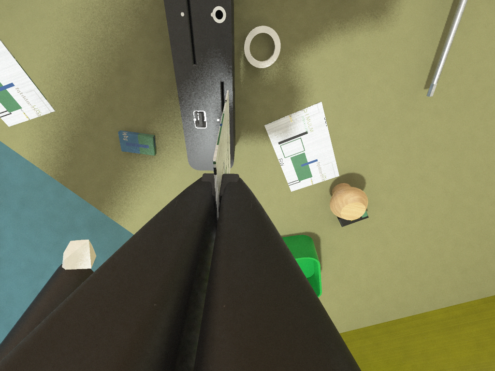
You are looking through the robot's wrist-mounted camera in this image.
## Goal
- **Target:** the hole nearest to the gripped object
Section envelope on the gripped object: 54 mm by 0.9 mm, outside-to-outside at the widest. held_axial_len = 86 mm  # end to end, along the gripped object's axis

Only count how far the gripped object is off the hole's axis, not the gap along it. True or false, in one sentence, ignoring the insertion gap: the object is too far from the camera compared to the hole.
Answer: False, it is not too far from the camera.
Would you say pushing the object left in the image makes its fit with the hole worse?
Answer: No
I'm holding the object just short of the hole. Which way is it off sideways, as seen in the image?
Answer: Right.
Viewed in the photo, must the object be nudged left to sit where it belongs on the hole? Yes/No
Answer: Yes
